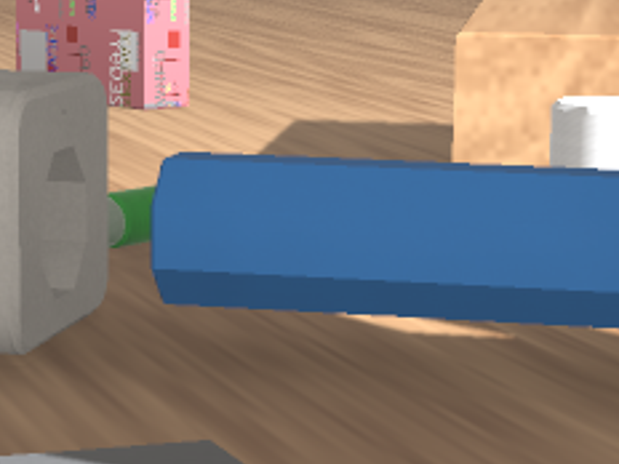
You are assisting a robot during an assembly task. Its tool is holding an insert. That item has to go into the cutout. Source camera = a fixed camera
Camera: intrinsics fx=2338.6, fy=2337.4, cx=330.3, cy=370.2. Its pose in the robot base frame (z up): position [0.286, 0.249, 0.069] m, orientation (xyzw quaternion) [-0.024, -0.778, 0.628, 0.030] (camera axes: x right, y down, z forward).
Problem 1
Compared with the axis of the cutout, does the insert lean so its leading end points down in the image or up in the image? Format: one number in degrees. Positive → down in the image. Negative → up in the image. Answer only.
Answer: 0
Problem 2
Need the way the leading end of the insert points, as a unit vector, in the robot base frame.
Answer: [0.96, -0.27, 0.00]
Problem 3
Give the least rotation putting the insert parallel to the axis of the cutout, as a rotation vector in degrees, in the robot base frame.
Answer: [0, 0, 0]
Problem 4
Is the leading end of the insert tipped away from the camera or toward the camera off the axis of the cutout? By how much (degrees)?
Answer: 0°
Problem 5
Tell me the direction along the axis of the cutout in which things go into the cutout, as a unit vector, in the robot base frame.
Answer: [0.96, -0.27, 0.00]
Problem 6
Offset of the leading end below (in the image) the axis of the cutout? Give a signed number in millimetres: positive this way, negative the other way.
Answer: 0
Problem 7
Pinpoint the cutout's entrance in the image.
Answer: x=64, y=222
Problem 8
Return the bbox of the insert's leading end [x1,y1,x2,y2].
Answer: [150, 156, 186, 297]
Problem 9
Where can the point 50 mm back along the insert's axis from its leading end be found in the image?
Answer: x=517, y=243
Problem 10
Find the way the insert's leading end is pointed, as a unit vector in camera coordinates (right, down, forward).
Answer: [-0.98, -0.06, 0.19]
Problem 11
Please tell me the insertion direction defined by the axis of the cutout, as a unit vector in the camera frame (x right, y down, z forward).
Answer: [-0.98, -0.06, 0.19]
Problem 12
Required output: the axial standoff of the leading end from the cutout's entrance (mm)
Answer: 16 mm
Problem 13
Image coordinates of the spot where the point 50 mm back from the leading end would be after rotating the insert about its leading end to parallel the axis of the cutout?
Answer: x=517, y=243
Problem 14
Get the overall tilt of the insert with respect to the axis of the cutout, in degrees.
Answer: 0°
